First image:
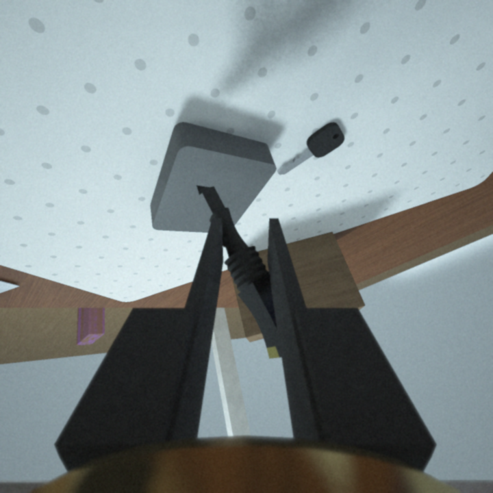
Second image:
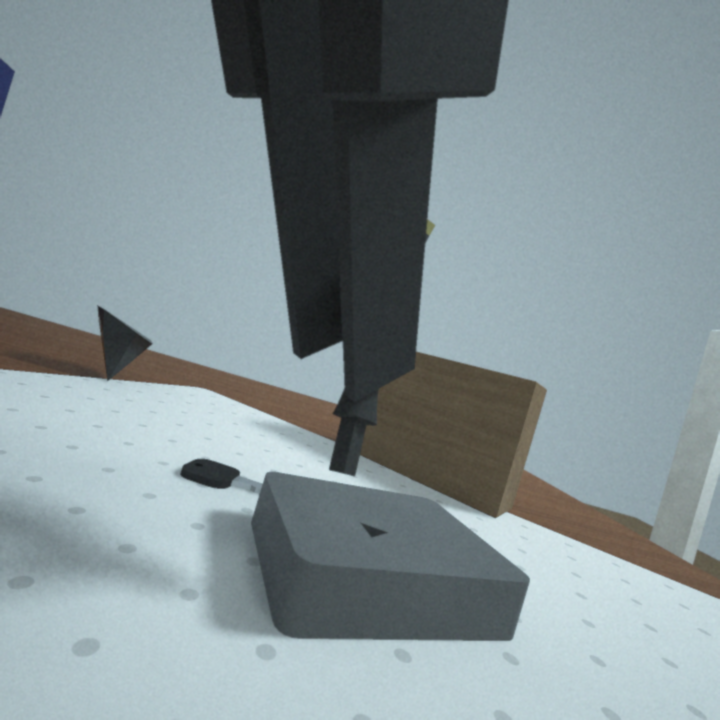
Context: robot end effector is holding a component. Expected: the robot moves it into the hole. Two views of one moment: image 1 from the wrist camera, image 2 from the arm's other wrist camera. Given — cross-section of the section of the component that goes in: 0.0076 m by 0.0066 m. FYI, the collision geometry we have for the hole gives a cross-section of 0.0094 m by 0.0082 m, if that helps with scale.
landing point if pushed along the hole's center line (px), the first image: x=200, y=164

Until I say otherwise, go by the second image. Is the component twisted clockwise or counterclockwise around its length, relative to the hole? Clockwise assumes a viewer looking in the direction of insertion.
counterclockwise

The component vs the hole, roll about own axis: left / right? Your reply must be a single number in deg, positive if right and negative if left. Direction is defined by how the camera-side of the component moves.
+10

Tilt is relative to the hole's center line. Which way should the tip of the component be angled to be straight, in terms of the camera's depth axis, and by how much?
Away from the camera, 17°
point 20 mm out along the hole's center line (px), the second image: x=392, y=467
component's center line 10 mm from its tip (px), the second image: x=350, y=436
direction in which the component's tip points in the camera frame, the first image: [-0.45, -0.86, 0.22]
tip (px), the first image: x=206, y=190
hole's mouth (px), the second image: x=373, y=530
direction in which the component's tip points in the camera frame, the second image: [-0.22, 0.93, -0.31]
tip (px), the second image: x=342, y=473

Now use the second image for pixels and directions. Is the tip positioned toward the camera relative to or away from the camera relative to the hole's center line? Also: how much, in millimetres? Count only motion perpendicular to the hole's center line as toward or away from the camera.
15.3 mm toward

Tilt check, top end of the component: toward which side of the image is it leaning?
Left

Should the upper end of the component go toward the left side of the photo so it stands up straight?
No
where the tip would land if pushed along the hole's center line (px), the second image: x=323, y=536
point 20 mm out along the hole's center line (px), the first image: x=208, y=216
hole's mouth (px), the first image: x=202, y=189
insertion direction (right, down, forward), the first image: [-0.24, -0.87, 0.44]
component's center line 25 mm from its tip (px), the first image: x=228, y=232

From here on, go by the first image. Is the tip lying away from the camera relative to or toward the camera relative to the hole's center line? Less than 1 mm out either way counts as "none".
toward

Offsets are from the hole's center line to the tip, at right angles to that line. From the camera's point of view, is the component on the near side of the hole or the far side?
The near side.
